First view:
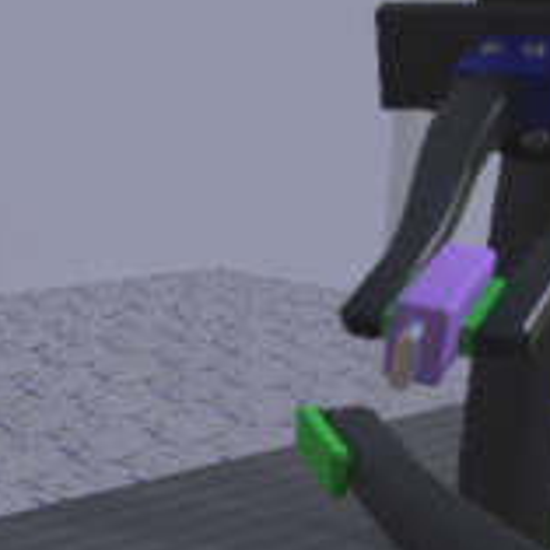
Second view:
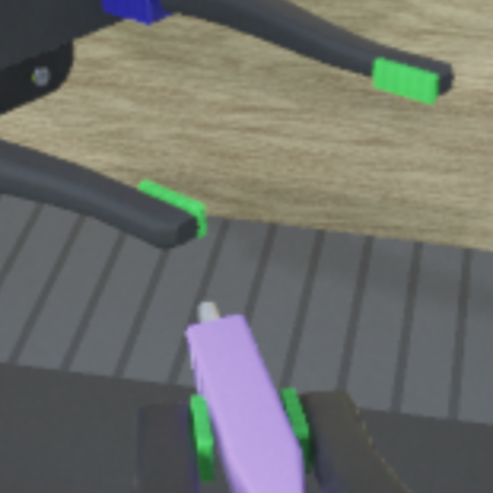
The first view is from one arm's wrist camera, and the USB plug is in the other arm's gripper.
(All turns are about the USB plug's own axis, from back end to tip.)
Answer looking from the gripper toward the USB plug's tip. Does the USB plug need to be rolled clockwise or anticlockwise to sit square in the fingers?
clockwise
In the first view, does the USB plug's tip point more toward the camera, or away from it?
toward
